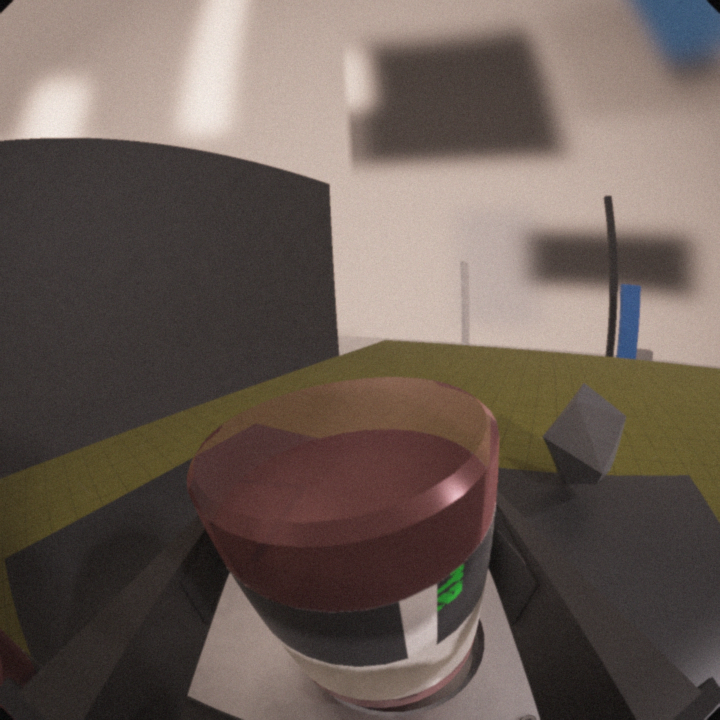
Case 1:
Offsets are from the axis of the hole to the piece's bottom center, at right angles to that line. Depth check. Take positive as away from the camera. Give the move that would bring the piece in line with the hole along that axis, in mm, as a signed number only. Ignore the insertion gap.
+2.6
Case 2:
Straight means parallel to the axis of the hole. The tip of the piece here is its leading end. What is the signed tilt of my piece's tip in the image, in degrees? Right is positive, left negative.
6°
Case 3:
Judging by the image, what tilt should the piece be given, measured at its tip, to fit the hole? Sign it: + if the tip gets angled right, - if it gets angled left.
-6°
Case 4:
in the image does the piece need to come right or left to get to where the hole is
right
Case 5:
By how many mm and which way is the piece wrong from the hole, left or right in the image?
3.8 mm left
